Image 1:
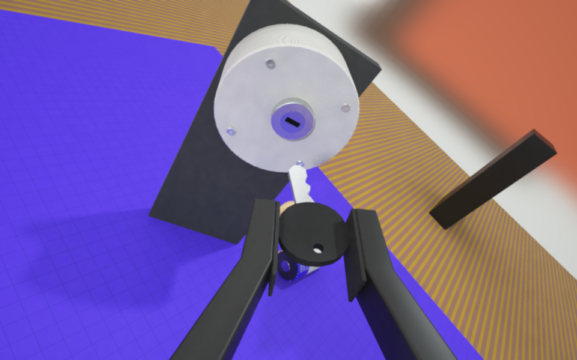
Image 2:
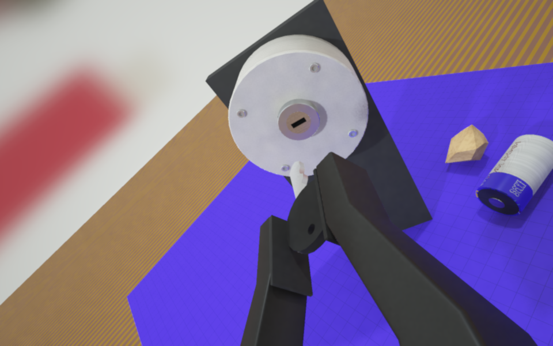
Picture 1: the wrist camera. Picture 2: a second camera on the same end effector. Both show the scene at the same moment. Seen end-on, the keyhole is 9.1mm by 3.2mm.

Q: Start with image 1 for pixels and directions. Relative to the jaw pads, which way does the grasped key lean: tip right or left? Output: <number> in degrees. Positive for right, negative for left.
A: -10
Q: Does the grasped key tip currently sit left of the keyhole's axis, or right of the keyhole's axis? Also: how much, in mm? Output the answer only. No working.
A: 0.4 mm right
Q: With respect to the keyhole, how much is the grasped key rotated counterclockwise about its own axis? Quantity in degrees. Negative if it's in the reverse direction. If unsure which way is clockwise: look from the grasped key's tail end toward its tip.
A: 24
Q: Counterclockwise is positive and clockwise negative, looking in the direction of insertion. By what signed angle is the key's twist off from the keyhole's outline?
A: +24°
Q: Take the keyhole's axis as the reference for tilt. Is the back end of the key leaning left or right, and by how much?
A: Right, 7°
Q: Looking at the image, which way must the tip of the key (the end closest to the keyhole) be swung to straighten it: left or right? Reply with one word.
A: right
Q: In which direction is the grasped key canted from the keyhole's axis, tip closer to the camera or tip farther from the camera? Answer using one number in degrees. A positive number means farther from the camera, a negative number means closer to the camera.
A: -5
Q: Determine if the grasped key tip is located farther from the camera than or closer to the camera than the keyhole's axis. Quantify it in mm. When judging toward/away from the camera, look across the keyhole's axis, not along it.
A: 3.1 mm closer
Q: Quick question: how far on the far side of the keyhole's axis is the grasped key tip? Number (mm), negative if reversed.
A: -3.1
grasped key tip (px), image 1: x=296, y=167
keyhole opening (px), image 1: x=292, y=122
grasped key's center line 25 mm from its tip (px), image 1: x=307, y=209
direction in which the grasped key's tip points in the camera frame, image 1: [-0.16, -0.72, 0.68]
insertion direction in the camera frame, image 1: [-0.03, -0.67, 0.74]
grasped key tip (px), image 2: x=295, y=164
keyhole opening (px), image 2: x=298, y=122
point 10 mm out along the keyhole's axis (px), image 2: x=299, y=131
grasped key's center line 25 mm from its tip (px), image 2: x=305, y=196
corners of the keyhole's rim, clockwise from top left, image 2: x=290, y=124, x=303, y=117, x=306, y=121, x=293, y=128
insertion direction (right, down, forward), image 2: [0.02, -0.61, 0.79]
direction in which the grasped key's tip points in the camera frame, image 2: [-0.10, -0.54, 0.84]
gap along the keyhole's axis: 43.9 mm
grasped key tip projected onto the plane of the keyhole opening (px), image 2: x=294, y=120
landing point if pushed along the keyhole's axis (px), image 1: x=293, y=117
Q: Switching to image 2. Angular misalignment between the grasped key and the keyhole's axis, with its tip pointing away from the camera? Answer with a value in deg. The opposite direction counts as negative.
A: 5
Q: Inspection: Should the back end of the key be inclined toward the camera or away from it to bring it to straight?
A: The back end should be inclined 5° away from the camera.
